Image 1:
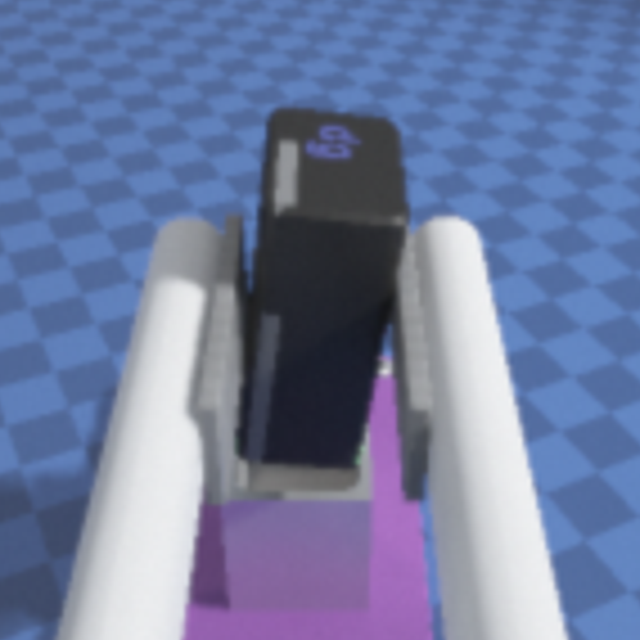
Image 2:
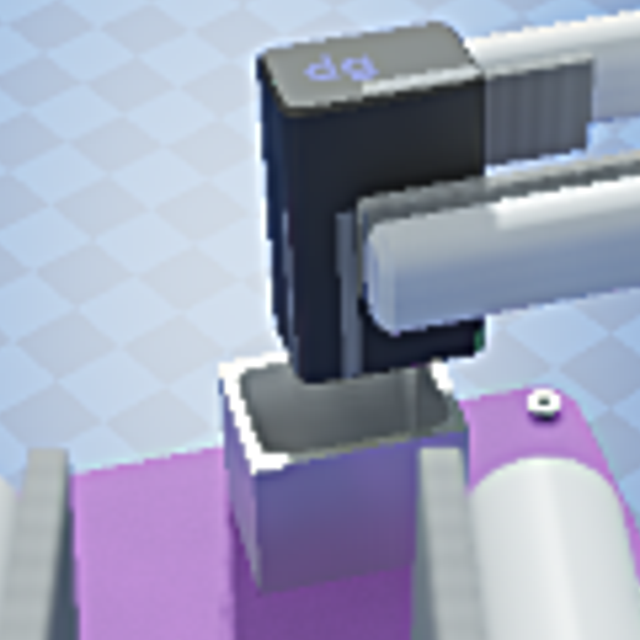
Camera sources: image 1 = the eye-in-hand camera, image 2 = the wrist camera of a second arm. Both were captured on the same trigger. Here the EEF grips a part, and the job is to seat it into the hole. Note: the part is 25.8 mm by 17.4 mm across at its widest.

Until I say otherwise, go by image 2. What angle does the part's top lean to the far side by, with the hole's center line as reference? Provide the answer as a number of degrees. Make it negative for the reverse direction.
7.2

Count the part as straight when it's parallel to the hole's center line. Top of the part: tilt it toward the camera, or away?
Toward

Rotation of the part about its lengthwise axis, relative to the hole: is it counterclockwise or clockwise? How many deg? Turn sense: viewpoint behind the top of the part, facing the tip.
0.0°

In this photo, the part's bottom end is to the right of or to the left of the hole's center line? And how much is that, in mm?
5.0 mm right

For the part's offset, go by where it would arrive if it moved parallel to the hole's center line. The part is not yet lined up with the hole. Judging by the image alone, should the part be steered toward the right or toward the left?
Toward the left

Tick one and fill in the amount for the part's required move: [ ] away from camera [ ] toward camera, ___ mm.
Toward camera, 1.5 mm

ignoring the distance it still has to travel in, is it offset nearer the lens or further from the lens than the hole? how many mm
further from the lens, 1.5 mm

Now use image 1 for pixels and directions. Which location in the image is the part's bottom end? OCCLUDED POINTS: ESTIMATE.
(298, 403)

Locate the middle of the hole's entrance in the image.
(298, 425)

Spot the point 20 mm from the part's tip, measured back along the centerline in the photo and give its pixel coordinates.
(314, 293)

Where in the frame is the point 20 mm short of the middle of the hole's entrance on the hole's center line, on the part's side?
(296, 322)

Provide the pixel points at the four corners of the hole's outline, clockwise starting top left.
(244, 368), (356, 368), (361, 491), (232, 491)

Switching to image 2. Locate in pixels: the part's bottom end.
(378, 337)

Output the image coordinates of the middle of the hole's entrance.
(342, 396)

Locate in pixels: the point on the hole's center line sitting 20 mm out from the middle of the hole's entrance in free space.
(340, 284)

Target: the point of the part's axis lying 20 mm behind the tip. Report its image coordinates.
(374, 209)

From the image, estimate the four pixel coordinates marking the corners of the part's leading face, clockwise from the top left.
(277, 321), (449, 291), (482, 354), (304, 387)

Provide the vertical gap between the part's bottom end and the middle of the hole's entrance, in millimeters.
9.3

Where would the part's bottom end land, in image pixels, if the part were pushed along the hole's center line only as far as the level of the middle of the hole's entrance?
(378, 388)

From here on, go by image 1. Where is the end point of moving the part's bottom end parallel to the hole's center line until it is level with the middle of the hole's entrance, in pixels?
(299, 450)

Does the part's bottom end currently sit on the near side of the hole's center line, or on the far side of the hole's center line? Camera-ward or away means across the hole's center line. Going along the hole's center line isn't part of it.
Near side

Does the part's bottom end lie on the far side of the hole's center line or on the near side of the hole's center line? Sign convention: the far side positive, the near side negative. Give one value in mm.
-5.2

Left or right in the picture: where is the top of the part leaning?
Right

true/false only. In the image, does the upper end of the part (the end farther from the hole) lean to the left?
false
